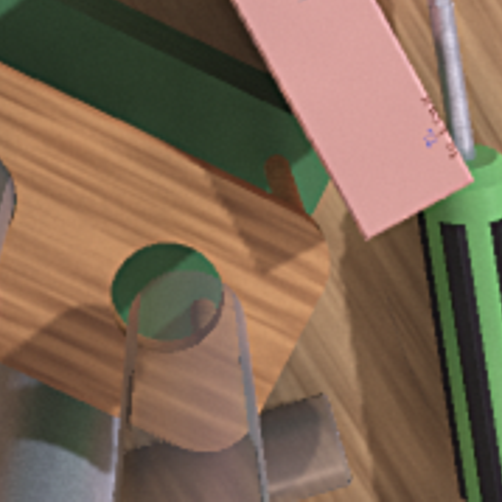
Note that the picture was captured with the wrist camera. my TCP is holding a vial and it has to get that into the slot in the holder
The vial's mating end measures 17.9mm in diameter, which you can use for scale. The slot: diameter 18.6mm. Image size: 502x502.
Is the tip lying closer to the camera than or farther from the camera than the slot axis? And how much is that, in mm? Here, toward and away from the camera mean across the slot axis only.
Closer, 2 mm

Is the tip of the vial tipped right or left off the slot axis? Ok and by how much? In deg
Right, 1 degree
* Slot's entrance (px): (166, 297)
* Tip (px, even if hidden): (186, 325)
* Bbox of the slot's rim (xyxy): [109, 242, 223, 352]
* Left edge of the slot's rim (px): (109, 301)
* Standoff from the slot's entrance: 14 mm
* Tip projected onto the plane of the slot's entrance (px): (183, 282)
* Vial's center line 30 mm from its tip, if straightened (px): (195, 448)
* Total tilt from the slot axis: 2 degrees
